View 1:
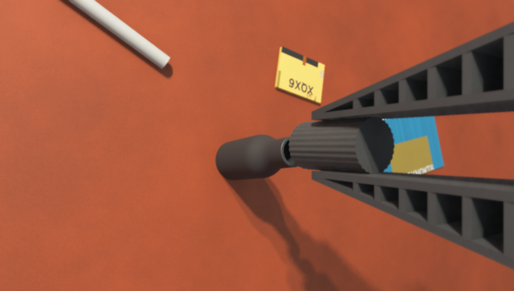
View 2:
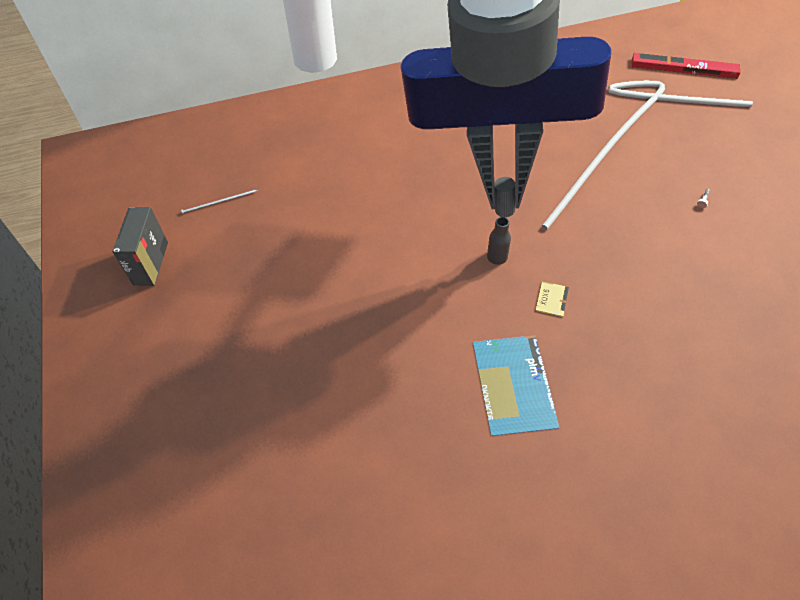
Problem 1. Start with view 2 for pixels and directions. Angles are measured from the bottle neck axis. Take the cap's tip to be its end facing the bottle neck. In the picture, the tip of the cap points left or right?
right
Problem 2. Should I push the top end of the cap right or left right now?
Right
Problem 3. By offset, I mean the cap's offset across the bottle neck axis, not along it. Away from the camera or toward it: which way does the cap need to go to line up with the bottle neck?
toward
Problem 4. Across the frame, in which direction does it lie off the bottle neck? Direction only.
right
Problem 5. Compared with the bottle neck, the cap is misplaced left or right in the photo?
Right
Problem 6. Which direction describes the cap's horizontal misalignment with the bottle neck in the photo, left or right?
Right
